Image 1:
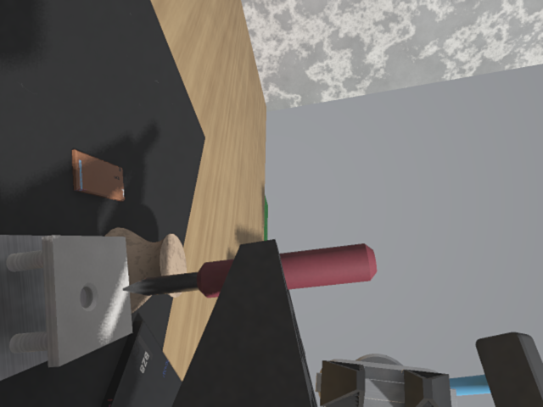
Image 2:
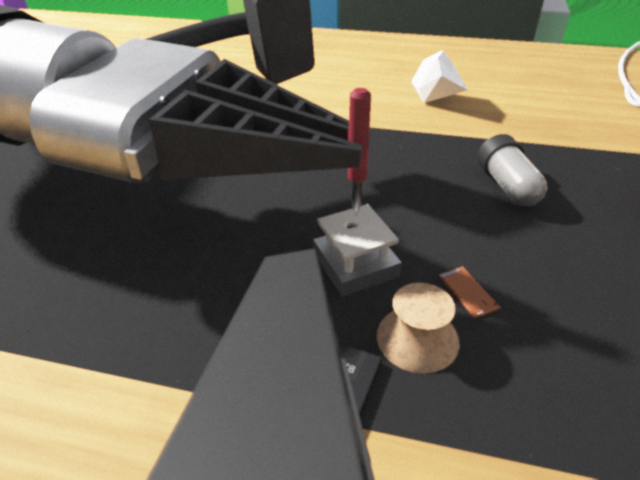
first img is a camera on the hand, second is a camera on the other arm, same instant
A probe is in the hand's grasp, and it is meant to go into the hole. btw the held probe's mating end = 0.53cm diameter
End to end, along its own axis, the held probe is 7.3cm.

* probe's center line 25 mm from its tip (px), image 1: (204, 280)
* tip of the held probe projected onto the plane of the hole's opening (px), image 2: (355, 227)
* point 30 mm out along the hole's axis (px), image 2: (353, 181)
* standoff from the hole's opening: 8.8 mm
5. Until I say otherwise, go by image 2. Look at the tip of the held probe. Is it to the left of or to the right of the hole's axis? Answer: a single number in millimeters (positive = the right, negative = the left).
+2.2
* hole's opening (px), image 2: (351, 225)
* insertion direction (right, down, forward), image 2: [0.02, 0.75, 0.66]
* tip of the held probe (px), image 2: (356, 215)
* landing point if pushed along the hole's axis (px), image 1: (96, 292)
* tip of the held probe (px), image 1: (123, 289)
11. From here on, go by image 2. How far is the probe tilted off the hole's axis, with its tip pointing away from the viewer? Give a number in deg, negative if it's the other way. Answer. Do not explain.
0
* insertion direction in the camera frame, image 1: [-0.98, 0.14, 0.14]
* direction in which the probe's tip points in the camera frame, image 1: [-0.98, 0.14, 0.14]
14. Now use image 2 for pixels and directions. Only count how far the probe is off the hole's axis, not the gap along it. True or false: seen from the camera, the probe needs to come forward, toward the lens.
False
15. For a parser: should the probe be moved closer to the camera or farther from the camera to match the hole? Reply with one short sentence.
It should be moved farther from the camera.
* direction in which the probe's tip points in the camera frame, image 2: [0.02, 0.75, 0.66]
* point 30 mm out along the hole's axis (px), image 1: (187, 285)
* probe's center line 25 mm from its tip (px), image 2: (357, 177)
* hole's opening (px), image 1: (89, 296)
